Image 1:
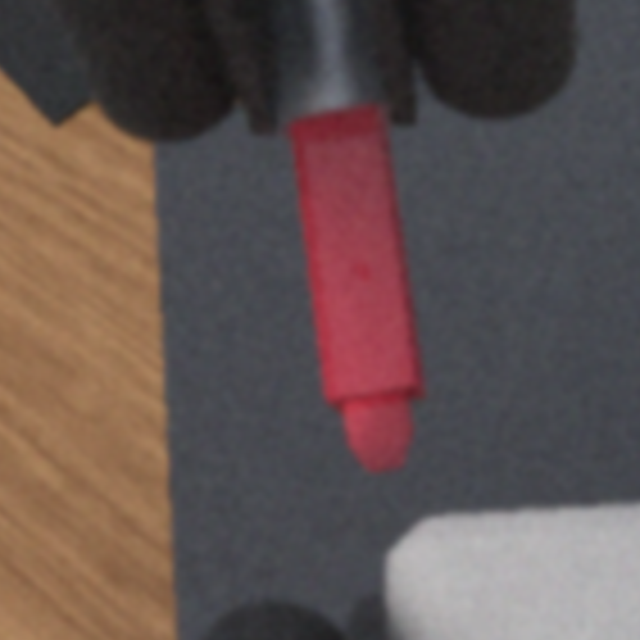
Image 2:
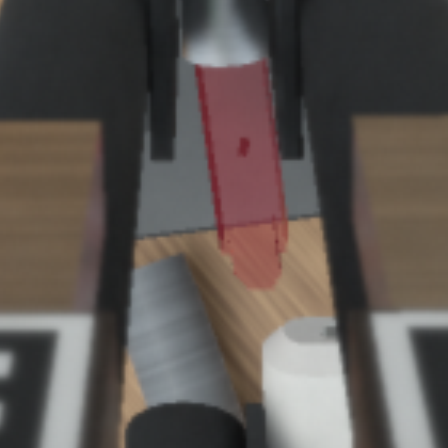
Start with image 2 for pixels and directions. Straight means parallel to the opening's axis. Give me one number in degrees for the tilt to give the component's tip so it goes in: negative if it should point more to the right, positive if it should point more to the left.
+5°

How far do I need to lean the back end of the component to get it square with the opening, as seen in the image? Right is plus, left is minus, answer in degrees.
5°

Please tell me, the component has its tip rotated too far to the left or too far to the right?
Too far to the right.

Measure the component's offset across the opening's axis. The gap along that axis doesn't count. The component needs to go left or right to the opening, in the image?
Right

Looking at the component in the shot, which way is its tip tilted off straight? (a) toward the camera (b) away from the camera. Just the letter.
b
